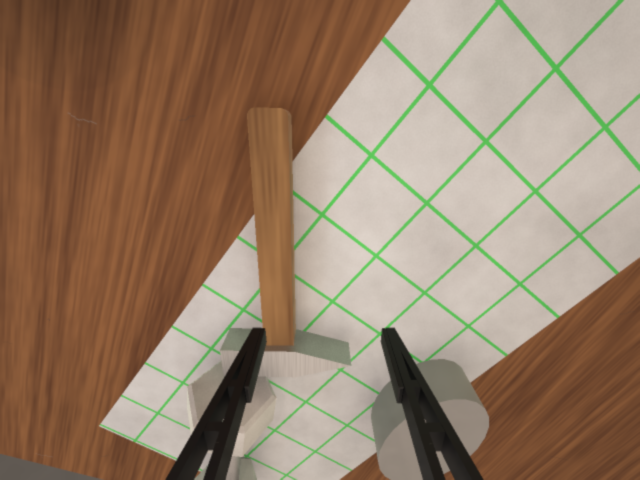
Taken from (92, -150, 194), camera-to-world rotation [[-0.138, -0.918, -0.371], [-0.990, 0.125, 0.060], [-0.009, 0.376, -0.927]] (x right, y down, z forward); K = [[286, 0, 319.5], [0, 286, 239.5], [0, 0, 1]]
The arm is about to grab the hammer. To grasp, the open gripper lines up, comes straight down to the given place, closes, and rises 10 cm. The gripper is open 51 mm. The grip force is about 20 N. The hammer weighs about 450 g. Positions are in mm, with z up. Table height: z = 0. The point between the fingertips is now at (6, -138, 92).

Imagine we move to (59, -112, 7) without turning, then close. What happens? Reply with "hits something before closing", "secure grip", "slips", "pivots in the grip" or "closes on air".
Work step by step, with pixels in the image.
Open fingertips: (233, 187) and (311, 186)
Their height above the table: 7 mm
Way in: clear.
The fingers overlap it by 12 mm from their tips.
Width at the pads: 22 mm
Once gripped, the pads press on it head-on.
Weight: about 450 g
Center of mass: (276, 342), 124 mm horizontally from the middle of where it's gripped
That's more twist than the pads can resist.
Answer: pivots in the grip
